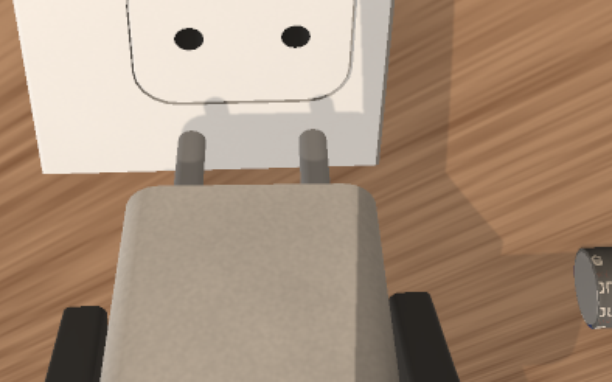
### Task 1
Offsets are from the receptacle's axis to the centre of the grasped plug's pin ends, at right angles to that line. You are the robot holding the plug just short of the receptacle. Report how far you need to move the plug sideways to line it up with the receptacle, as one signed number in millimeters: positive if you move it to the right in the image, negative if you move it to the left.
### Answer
-1.0 mm
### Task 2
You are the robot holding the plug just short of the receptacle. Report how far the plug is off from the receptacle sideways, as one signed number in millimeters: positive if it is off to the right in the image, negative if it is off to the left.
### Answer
+1.0 mm
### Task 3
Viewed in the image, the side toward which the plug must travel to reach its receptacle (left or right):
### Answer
Left
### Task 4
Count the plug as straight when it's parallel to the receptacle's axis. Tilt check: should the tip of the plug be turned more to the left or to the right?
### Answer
left
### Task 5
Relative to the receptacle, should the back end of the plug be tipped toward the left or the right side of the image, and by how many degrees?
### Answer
Toward the right side, 2 degrees
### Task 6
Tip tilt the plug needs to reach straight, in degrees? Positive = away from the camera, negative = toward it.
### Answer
-4°
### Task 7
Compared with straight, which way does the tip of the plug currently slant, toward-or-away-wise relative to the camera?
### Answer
Away from the camera
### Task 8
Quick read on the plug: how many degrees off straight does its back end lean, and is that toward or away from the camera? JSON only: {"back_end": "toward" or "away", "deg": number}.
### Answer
{"back_end": "toward", "deg": 4}
